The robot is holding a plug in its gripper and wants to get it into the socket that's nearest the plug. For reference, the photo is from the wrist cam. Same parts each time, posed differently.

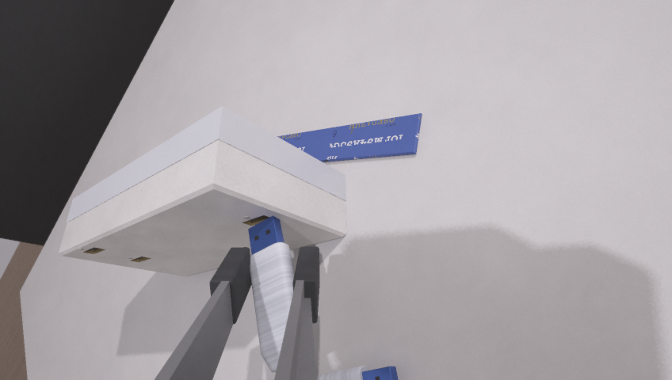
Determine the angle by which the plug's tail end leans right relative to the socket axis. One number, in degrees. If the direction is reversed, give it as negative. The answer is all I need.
+11

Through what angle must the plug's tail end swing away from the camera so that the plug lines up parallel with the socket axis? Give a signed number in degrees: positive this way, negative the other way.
+13

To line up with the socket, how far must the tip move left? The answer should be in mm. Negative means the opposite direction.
+2.4

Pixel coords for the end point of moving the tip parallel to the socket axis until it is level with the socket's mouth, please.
(264, 219)

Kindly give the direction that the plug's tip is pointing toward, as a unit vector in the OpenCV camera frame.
[-0.24, -0.80, 0.55]

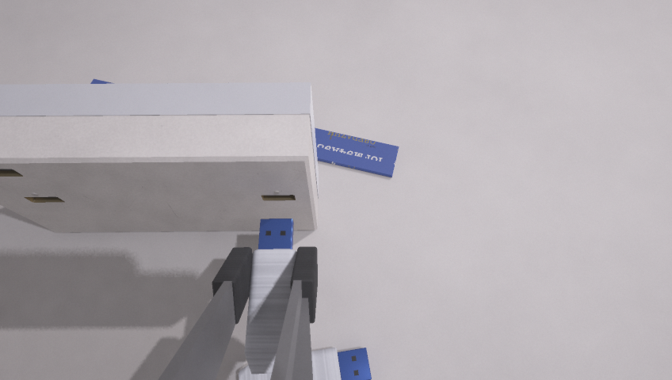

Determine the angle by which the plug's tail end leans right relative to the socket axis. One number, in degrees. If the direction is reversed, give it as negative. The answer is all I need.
0

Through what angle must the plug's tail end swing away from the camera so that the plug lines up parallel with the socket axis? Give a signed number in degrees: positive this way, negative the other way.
0

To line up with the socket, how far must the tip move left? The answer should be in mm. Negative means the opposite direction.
0.0

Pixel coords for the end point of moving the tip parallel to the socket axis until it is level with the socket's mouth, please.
(278, 197)

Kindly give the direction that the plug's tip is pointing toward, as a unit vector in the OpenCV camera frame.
[-0.01, -0.91, 0.42]

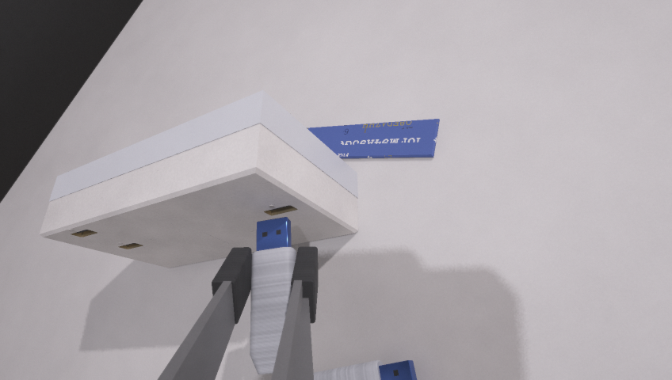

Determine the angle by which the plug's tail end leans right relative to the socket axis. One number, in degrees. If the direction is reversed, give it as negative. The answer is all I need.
+4

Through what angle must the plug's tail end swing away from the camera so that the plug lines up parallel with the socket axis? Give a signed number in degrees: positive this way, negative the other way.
+3

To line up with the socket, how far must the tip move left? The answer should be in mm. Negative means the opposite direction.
-2.3

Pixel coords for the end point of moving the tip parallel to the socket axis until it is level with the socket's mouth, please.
(274, 211)

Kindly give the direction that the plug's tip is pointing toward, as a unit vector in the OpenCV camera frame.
[-0.08, -0.89, 0.46]

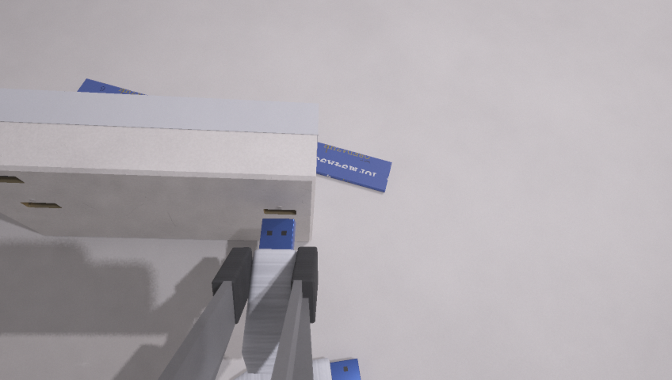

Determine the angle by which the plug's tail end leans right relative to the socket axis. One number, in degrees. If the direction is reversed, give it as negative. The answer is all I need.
-2

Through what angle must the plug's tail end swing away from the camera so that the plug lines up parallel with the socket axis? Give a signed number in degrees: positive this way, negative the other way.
0

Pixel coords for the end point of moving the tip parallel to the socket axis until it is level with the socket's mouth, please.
(280, 206)

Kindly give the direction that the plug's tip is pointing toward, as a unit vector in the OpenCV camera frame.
[0.03, -0.91, 0.42]

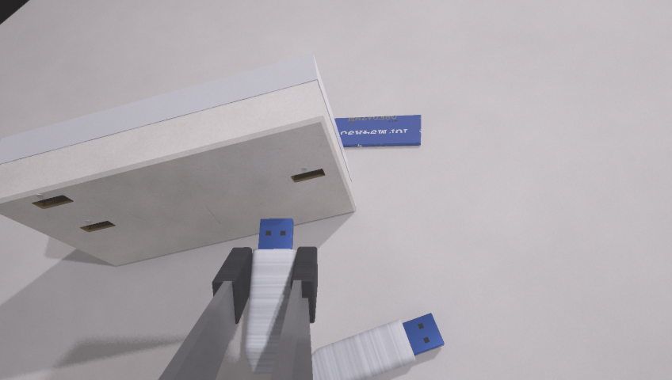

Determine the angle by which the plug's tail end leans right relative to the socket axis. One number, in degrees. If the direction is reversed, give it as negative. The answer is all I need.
-8

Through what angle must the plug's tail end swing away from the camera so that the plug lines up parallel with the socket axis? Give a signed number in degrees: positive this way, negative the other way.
-6

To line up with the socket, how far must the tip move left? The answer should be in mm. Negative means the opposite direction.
-13.4

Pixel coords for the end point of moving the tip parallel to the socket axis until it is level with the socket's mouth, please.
(274, 186)

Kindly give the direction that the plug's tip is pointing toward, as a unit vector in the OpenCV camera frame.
[-0.01, -0.91, 0.42]

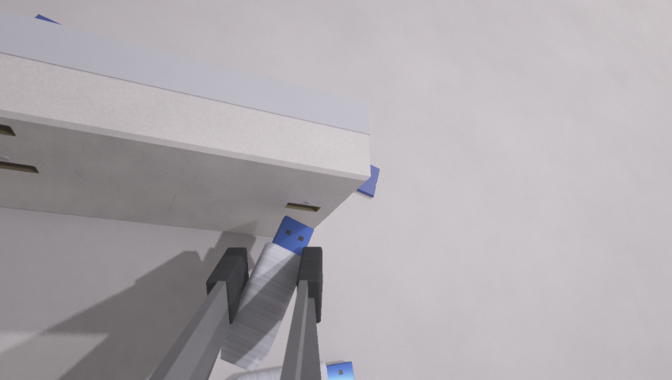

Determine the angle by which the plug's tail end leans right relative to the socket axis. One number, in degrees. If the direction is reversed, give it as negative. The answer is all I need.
-20

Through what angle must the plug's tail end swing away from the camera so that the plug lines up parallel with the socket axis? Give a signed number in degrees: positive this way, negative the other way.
+3

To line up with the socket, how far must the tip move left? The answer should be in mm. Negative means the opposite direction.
-1.4

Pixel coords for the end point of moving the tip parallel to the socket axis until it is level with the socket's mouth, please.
(299, 211)

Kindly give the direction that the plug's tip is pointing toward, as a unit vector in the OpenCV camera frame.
[0.33, -0.82, 0.47]

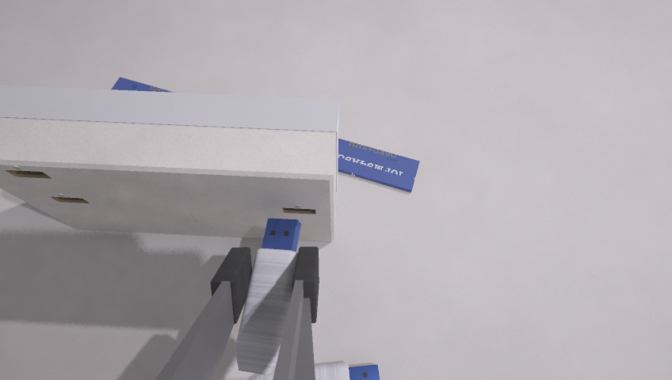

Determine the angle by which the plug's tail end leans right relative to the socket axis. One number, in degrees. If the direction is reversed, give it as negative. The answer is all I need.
-5

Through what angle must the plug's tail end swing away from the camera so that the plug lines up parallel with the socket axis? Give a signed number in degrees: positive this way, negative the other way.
-1

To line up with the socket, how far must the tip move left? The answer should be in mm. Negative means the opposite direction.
-5.1

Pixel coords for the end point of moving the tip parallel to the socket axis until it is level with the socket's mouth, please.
(286, 208)

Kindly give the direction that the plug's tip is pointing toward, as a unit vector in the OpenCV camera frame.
[0.13, -0.91, 0.40]

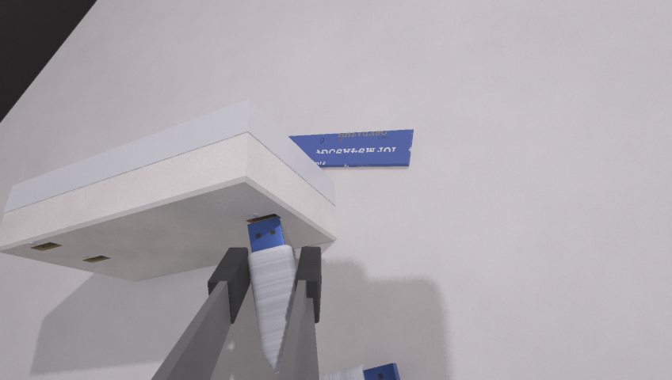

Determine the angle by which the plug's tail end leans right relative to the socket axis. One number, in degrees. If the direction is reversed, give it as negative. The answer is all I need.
+10

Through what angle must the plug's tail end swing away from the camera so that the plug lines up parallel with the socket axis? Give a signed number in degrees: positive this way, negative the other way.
+6

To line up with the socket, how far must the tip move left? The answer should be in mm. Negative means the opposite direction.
+0.2

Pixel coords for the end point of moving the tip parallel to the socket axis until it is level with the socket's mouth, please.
(264, 219)

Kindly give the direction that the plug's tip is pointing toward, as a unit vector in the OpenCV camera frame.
[-0.26, -0.84, 0.48]
